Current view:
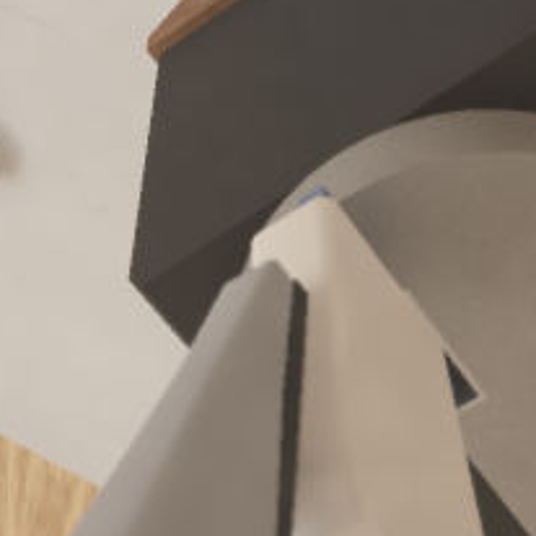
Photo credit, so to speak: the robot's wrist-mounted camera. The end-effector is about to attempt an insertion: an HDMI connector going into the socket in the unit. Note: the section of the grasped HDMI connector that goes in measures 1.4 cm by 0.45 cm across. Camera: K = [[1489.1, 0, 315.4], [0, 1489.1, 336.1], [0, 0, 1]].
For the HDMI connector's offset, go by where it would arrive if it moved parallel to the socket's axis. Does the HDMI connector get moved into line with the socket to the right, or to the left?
right
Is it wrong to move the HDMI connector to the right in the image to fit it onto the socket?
No
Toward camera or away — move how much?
15.0 mm away from the camera.
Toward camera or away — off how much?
15.0 mm toward the camera.
